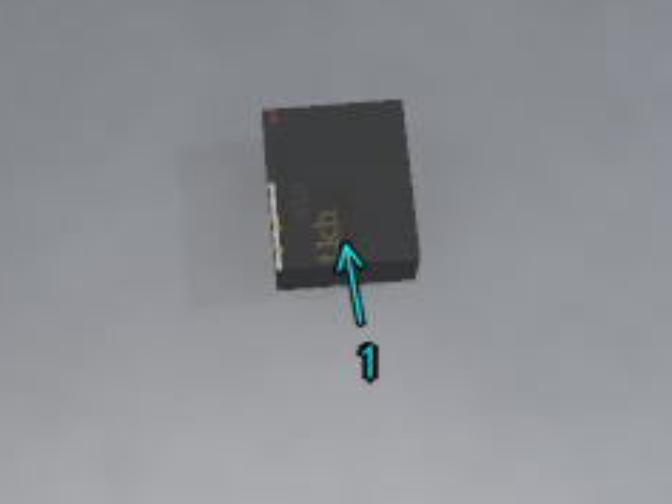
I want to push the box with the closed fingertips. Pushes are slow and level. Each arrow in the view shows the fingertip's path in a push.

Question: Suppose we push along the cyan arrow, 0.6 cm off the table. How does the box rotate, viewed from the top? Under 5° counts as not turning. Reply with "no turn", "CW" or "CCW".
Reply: no turn
